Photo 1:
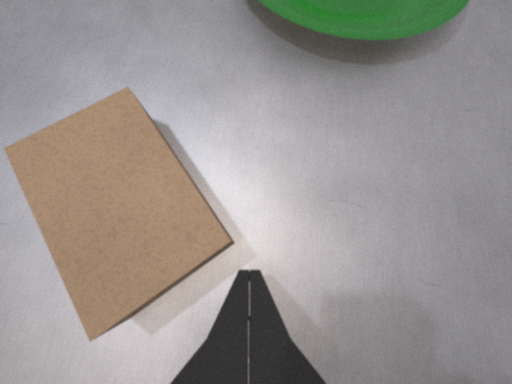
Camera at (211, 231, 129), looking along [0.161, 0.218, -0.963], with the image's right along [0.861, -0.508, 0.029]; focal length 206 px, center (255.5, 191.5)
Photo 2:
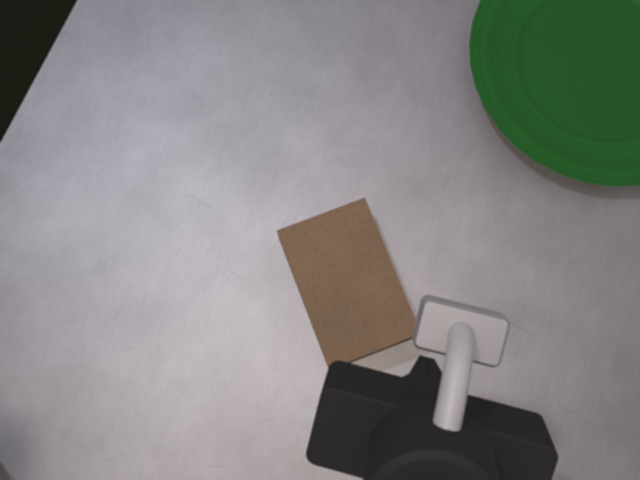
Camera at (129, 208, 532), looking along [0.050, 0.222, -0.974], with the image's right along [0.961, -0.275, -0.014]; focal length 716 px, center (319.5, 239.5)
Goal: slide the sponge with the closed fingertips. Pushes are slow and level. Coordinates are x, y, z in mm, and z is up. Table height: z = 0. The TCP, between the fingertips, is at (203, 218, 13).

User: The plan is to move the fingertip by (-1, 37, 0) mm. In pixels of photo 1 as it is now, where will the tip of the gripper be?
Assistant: (214, 220)

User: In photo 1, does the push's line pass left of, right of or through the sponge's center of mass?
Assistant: Right of it

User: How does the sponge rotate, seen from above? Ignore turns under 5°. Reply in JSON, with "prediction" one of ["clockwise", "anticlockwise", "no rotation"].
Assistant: {"prediction": "anticlockwise"}
